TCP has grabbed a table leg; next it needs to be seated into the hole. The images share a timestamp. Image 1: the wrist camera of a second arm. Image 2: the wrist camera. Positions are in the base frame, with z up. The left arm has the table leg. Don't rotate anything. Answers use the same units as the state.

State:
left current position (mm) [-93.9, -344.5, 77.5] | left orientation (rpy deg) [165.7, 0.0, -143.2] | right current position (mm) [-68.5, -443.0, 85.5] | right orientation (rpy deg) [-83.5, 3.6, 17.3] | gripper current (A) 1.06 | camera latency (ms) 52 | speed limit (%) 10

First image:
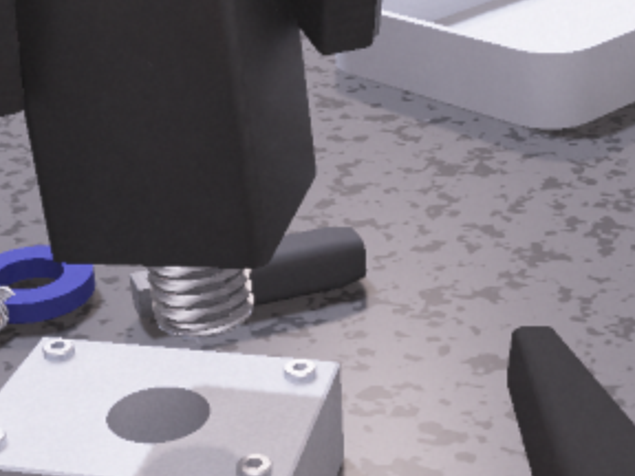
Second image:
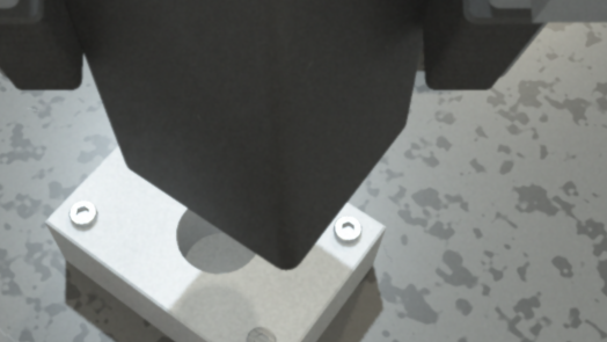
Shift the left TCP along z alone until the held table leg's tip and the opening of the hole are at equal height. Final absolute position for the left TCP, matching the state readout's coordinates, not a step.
[-93.9, -344.5, 62.3]
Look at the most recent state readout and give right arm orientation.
[-83.5, 3.6, 17.3]
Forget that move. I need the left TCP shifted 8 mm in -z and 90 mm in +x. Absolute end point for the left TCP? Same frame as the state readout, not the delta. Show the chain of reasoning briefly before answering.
Now at [-93.9, -344.5, 77.5]
Move by [90.0, 0.0, -8.0]
x: -93.9 + 90.0 = -3.9
y: -344.5 + 0.0 = -344.5
z: 77.5 - 8.0 = 69.5
Final answer: [-3.9, -344.5, 69.5]
